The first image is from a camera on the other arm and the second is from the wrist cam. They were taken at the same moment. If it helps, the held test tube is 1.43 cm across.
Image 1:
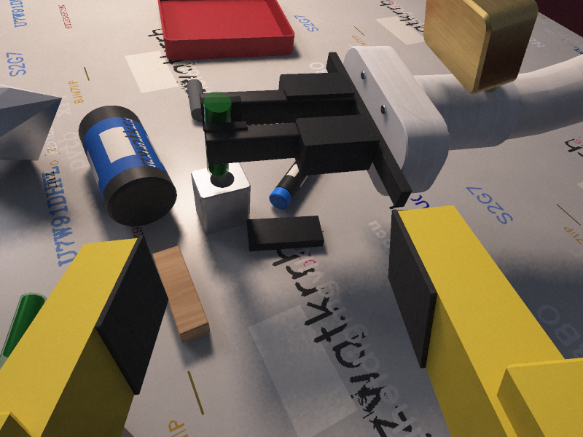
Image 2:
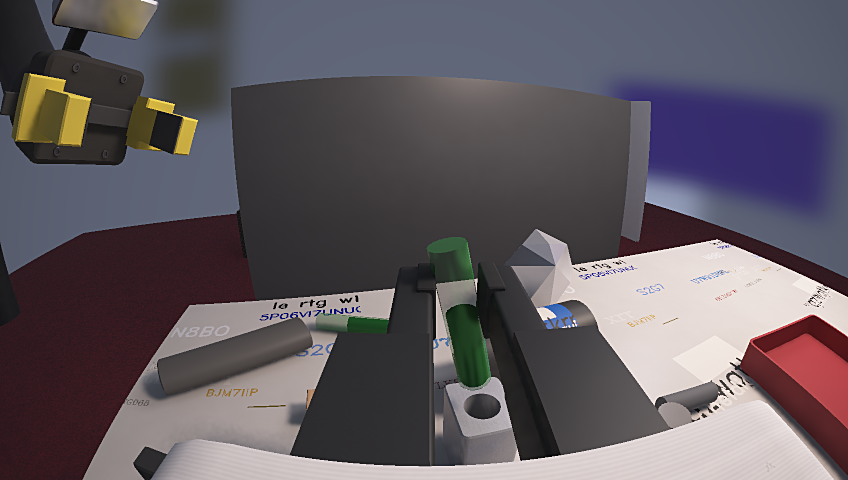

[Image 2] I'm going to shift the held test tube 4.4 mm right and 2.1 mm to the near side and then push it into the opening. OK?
Not yet. Swing the held test tube's back end 11.5° right and 3.3° to the far side, pivoting on its tip. Then make that move, and push it straight in.
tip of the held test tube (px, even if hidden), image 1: [217, 169]
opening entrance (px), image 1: [222, 178]
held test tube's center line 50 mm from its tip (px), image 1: [217, 119]
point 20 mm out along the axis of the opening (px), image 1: [221, 158]
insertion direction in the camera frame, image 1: [-0.10, 0.61, 0.78]
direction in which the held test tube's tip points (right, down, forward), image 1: [-0.17, 0.44, 0.88]
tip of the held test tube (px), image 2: [474, 380]
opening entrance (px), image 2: [482, 405]
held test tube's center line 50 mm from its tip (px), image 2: [454, 279]
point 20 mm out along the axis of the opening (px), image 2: [486, 372]
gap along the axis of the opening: 13.7 mm
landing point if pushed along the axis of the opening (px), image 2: [472, 402]
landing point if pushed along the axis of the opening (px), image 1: [218, 183]
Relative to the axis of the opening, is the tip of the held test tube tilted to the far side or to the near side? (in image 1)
far side
